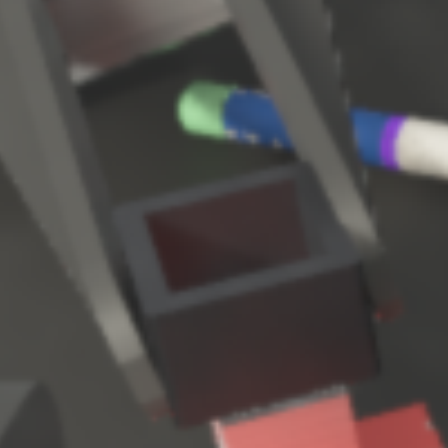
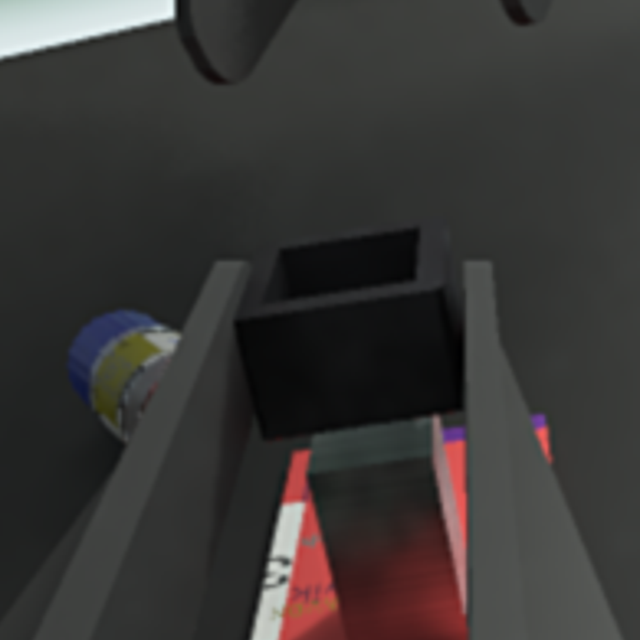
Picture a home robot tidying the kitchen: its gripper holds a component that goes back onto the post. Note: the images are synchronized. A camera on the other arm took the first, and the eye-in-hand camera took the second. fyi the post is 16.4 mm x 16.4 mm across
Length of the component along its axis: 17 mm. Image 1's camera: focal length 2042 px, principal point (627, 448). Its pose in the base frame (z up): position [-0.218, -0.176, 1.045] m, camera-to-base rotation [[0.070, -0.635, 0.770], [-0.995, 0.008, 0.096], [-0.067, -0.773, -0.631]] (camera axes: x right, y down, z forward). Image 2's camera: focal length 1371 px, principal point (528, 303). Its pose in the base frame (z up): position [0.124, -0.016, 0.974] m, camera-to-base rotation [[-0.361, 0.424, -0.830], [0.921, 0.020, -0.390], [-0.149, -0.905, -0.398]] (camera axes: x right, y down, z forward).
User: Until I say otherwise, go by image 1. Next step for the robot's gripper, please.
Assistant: Move the component 2.4 mm further from the camera. Then guide it straight on.

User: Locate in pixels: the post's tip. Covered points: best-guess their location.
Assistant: (271, 376)

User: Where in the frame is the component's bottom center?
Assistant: (259, 347)

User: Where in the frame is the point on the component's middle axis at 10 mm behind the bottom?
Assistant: (244, 281)

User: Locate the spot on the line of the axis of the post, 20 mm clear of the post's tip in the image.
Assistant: (242, 246)

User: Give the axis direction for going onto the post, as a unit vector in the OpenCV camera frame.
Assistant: [0.07, 0.77, 0.63]

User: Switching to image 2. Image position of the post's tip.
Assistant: (372, 433)

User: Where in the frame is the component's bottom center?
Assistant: (370, 381)

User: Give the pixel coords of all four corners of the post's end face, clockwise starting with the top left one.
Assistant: (317, 414), (434, 396), (432, 455), (305, 474)

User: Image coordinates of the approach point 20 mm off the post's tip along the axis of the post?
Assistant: (341, 297)

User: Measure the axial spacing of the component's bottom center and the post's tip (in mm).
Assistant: 6.5

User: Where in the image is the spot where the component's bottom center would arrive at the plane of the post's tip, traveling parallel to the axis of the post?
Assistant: (379, 424)

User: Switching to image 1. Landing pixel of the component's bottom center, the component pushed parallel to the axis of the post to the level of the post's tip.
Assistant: (268, 387)

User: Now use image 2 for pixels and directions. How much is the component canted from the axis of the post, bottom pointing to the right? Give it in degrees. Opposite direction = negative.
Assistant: 0

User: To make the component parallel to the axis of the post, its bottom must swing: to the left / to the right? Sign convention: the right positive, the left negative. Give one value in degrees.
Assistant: 0
